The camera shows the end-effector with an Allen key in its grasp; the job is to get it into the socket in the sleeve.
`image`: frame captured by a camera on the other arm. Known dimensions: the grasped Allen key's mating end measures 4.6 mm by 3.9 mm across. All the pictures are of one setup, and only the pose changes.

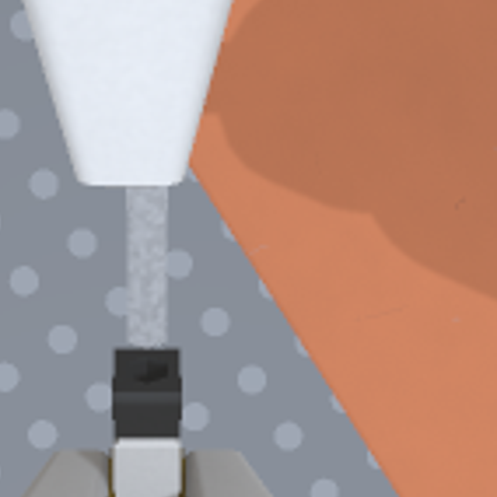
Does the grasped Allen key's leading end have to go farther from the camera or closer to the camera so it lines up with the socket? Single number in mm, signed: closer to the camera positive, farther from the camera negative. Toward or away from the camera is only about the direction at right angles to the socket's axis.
0.0

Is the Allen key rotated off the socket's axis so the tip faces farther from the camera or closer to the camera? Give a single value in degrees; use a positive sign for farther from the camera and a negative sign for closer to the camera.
0
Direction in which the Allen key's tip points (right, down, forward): [0.00, 0.79, 0.61]
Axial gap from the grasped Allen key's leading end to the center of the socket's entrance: 4.1 mm

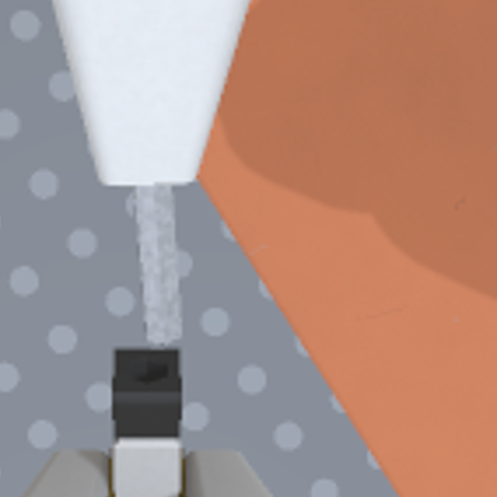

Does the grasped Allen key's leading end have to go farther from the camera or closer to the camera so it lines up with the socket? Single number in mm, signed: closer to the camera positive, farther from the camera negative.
6.1

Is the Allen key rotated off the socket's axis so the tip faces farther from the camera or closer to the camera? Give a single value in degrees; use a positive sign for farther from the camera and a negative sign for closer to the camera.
-4
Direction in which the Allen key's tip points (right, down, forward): [0.08, 0.82, 0.56]
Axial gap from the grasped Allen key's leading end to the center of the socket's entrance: 0.3 mm

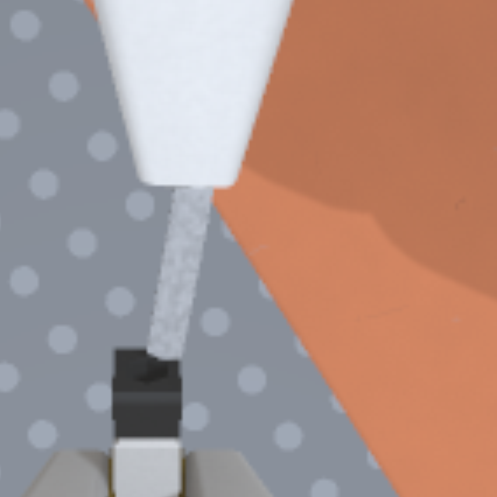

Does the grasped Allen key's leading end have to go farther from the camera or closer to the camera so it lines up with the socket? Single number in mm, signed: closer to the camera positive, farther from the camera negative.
2.5

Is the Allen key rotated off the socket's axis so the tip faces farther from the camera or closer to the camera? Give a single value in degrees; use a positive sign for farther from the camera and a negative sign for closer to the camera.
-9
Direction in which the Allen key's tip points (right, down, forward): [-0.15, 0.86, 0.48]
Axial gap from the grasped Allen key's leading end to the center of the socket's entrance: 0.6 mm

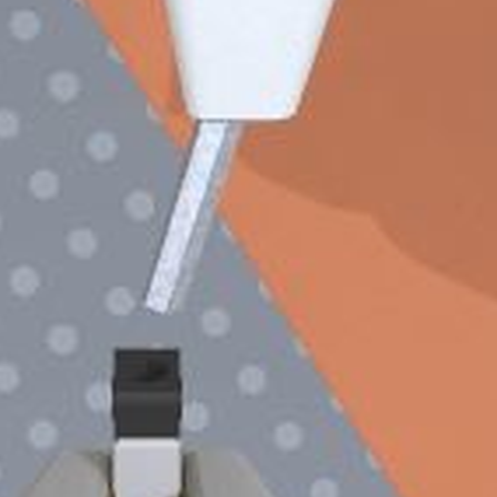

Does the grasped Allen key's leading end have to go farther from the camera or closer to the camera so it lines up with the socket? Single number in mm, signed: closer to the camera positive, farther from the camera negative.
-0.1

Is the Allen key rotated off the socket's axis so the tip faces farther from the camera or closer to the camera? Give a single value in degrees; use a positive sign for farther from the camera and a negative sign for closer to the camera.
-5
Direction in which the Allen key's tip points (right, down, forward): [-0.27, 0.80, 0.53]
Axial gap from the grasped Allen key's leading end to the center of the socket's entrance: 8.4 mm

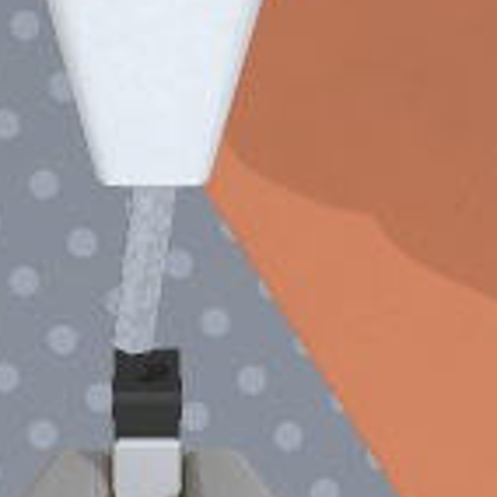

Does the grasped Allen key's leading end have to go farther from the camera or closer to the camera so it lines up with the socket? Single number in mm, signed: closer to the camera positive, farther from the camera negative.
-3.3

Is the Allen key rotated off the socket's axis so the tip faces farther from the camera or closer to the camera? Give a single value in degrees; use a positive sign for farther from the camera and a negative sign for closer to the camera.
0
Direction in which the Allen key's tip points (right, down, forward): [-0.12, 0.79, 0.61]
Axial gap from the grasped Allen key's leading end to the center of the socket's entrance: 5.6 mm

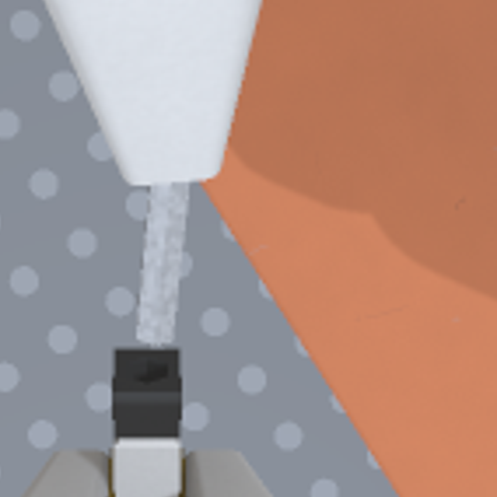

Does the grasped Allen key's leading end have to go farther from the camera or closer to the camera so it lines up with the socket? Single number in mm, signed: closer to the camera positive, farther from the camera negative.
1.0

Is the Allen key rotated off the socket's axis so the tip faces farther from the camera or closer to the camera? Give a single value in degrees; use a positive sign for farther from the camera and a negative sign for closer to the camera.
-10
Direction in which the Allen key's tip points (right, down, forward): [-0.09, 0.88, 0.46]
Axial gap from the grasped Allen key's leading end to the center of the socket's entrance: 3.4 mm

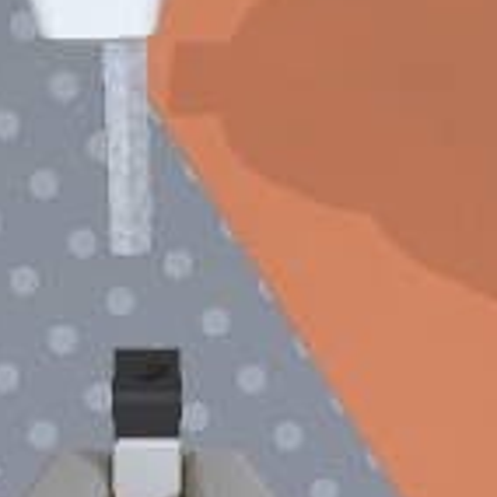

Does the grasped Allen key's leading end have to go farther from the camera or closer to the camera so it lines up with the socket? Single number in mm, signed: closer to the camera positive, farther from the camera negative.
0.2

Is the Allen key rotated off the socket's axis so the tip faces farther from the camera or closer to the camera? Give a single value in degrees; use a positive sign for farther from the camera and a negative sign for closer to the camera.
-1
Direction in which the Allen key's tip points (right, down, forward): [0.02, 0.80, 0.60]
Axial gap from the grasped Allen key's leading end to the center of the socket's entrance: 15.1 mm

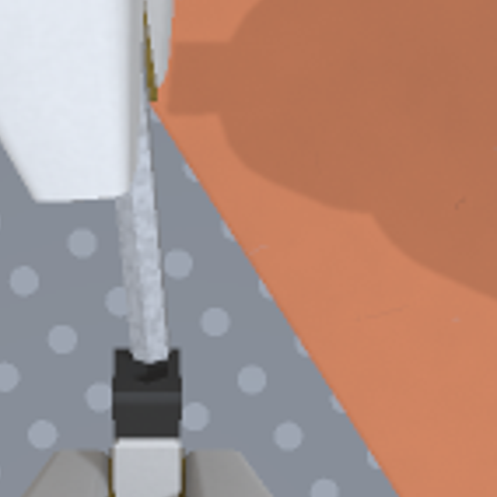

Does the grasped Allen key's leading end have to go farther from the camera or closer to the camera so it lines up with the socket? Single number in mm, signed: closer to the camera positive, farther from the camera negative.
1.5

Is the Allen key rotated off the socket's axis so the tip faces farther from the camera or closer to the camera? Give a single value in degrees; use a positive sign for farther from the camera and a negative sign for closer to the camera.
-5
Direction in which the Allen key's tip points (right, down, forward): [0.09, 0.84, 0.53]
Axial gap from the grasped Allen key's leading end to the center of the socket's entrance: 1.0 mm
